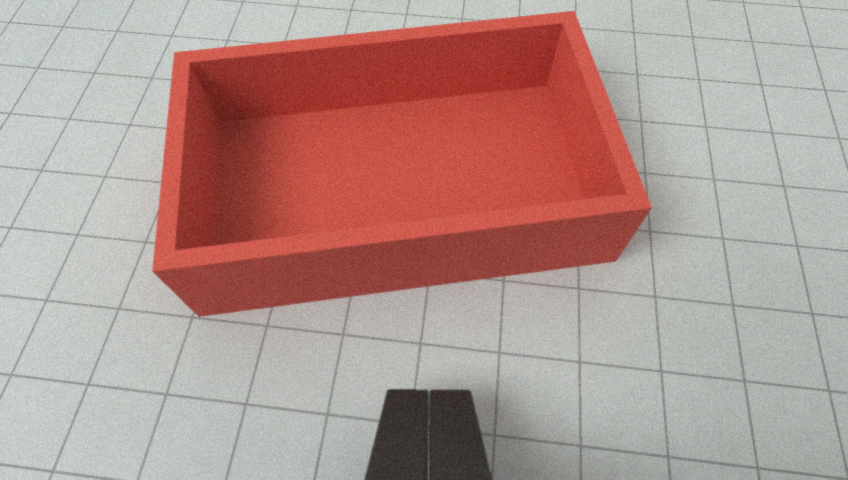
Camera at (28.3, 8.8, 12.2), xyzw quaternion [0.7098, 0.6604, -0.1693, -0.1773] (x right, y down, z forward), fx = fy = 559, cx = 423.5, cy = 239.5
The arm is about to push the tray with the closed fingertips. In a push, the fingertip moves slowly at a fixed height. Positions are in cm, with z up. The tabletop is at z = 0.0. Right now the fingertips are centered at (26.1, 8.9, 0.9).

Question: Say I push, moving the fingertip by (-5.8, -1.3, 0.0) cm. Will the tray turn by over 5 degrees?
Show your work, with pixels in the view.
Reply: The push goes from (428, 416) to (359, 178).
In the view, it goes mostly up.
The center of mass is at (395, 165).
The push's line passes left of the center of mass.
Pushing up, left of the center of mass, turns it clockwise.
Answer: Yes.
